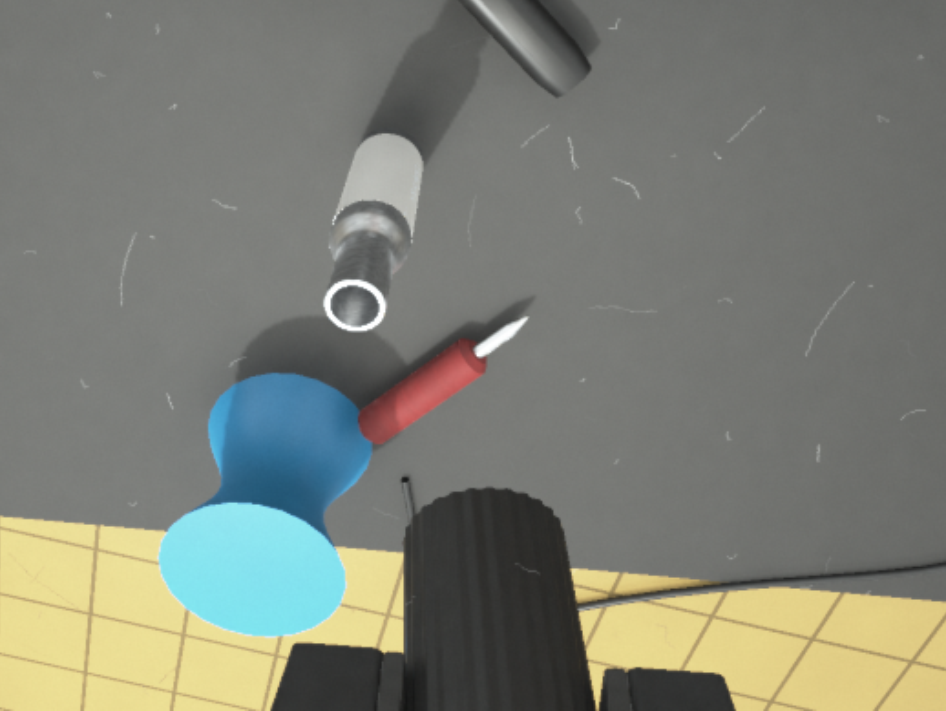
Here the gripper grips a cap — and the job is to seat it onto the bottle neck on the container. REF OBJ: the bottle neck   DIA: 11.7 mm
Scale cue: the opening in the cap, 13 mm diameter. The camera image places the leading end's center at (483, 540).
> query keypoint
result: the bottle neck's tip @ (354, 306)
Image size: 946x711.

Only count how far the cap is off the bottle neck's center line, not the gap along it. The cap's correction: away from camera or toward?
Away from the camera.

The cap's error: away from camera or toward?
Toward the camera.

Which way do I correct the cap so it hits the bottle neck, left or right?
left

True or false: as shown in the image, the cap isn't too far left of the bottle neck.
True

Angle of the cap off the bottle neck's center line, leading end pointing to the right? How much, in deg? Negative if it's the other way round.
-6

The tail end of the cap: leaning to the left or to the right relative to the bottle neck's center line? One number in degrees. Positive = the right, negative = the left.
6

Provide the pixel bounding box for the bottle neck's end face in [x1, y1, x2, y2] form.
[324, 280, 385, 331]

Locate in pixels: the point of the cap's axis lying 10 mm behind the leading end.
(491, 627)

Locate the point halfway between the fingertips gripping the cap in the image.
(502, 686)

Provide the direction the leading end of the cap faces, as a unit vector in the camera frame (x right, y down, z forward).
[-0.01, -0.51, 0.86]

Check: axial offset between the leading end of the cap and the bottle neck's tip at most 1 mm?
No

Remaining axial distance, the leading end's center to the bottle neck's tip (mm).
64.5 mm

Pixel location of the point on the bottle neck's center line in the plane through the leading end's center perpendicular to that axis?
(281, 614)

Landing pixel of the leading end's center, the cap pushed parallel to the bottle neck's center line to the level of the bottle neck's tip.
(485, 243)

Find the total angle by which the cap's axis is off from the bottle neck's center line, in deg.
7
